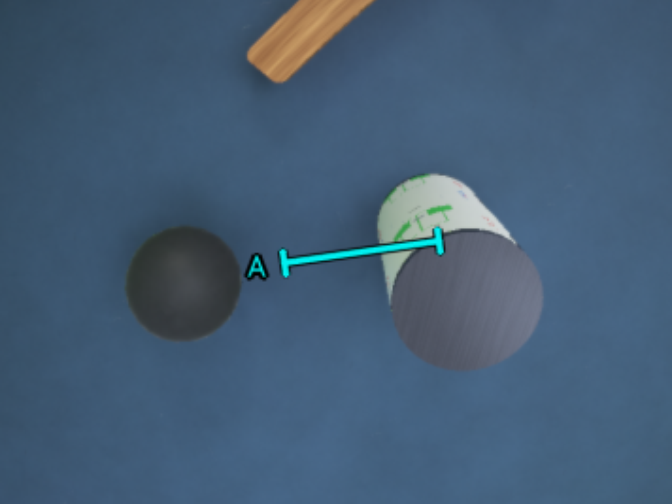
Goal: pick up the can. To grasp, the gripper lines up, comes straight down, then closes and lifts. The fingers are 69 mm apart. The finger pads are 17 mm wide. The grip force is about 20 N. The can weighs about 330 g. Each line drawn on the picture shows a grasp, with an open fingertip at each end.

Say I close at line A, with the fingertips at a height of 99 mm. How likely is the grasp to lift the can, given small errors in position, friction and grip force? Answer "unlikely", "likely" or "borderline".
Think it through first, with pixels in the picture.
Open fingertips: (284, 262) and (438, 240)
Way in: a finger hits the can at (445, 238).
Answer: unlikely
